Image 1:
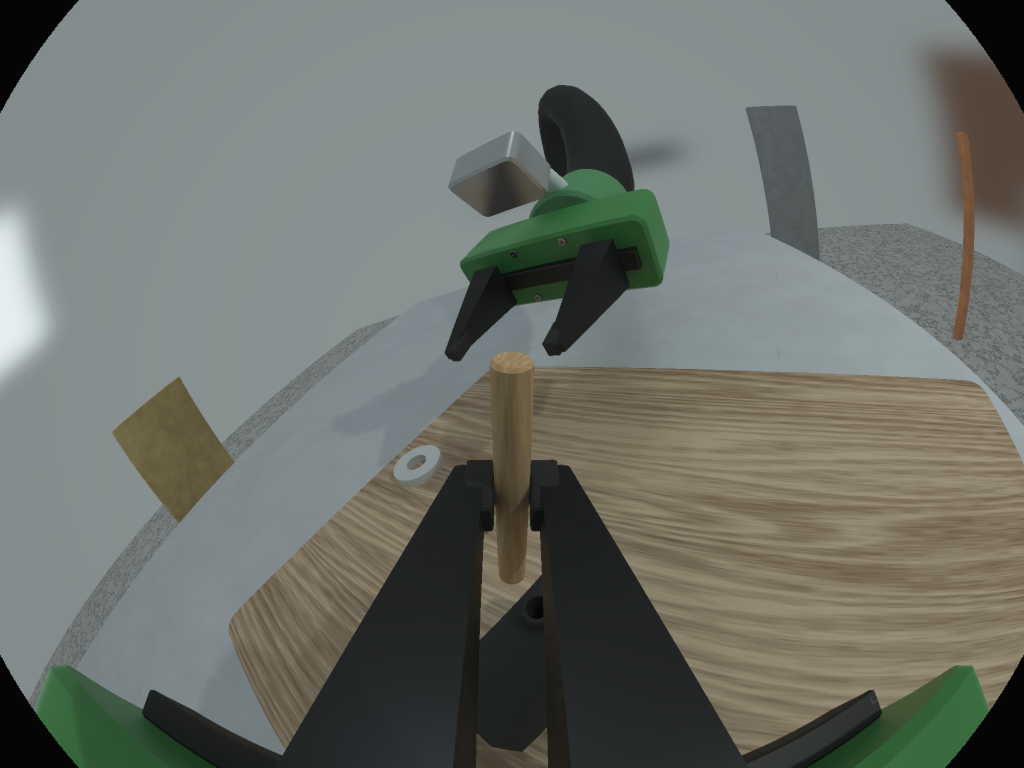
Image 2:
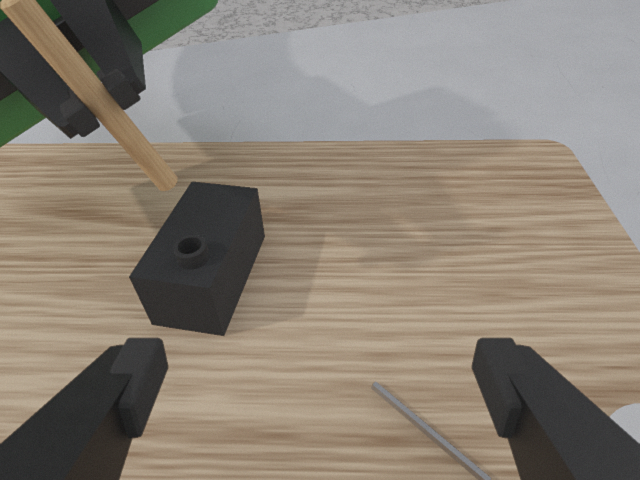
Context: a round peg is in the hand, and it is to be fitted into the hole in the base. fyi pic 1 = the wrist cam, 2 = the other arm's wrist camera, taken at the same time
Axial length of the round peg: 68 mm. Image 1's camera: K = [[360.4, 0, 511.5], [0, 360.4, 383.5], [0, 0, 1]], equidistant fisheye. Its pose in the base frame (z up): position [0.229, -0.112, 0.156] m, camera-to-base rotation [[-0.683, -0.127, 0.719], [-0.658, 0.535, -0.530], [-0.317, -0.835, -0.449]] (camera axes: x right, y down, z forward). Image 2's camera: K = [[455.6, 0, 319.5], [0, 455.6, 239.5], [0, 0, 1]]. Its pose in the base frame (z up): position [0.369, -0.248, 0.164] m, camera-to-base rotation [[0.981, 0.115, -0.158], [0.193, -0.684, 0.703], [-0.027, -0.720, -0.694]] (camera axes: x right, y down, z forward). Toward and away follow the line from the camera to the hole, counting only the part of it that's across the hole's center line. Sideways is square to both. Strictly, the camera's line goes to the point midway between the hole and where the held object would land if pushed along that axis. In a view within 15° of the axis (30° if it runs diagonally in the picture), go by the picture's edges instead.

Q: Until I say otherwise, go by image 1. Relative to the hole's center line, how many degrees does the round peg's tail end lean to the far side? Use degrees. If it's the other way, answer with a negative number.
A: -10

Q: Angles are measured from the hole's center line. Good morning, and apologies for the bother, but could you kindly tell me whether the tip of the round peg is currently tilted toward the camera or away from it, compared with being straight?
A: Away

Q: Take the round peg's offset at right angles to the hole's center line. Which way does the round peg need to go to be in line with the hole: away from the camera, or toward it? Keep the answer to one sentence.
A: It needs to go away from the camera.

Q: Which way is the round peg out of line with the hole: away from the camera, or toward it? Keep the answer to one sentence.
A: It is out of line toward the camera.

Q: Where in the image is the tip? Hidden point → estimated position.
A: [512, 574]

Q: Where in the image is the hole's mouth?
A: [538, 607]

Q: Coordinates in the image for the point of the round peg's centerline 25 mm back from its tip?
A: [512, 522]

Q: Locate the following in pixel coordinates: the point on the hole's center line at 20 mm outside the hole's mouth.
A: [521, 581]

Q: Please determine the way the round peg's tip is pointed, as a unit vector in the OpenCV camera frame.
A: [0.00, 0.87, 0.49]

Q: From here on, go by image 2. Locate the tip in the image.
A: [169, 184]

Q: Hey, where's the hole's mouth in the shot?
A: [189, 245]

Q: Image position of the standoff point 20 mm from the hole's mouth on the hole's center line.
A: [177, 206]

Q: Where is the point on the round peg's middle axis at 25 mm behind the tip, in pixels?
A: [124, 130]

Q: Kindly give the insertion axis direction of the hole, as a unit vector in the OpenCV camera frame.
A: [0.03, 0.72, 0.69]

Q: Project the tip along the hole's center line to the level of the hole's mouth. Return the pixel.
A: [187, 242]

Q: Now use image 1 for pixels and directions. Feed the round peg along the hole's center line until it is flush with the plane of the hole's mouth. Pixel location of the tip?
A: [538, 612]
